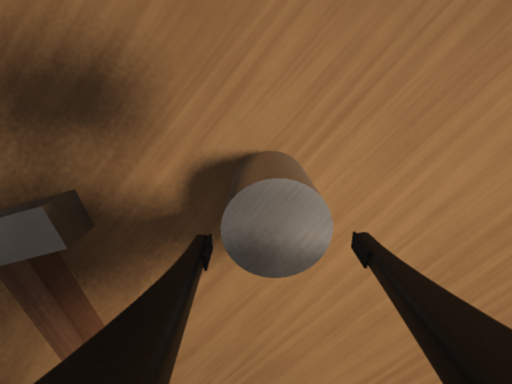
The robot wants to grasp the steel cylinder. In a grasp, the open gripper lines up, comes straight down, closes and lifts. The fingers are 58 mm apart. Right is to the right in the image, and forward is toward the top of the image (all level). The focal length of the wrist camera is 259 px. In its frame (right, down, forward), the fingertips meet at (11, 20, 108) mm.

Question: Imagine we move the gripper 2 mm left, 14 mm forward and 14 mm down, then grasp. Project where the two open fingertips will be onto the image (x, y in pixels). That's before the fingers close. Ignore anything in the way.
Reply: (211, 198) and (340, 196)

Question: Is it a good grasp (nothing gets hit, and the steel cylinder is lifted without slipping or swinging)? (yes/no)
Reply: yes
